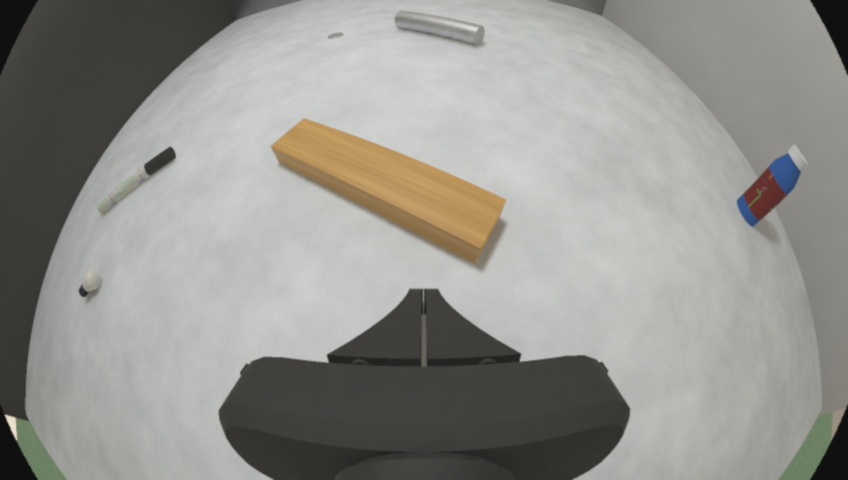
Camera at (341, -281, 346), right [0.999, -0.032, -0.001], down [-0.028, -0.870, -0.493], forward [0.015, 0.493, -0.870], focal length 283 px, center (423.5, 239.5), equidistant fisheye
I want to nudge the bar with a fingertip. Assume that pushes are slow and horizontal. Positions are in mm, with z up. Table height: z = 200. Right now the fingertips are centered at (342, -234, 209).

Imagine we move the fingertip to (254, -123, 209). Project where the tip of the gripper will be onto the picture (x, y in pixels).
(303, 151)

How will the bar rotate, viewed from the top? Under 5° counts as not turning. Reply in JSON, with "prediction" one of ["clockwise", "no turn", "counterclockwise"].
{"prediction": "clockwise"}

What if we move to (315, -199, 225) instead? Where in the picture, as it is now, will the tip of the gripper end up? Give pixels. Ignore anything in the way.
(369, 218)

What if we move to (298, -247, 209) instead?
(337, 316)
